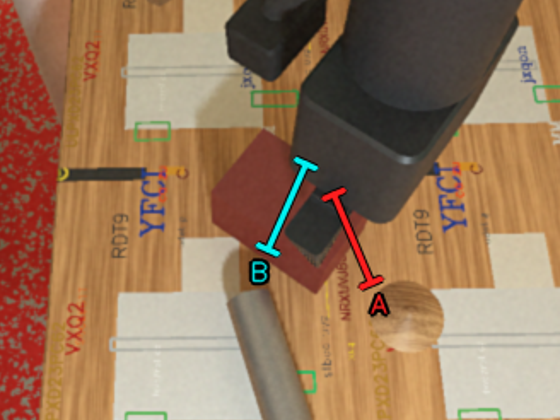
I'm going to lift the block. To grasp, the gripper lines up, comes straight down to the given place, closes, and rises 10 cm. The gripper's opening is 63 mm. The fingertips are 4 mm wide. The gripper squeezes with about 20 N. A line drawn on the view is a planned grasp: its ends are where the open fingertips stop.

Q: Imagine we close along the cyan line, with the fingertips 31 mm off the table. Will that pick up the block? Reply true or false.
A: true
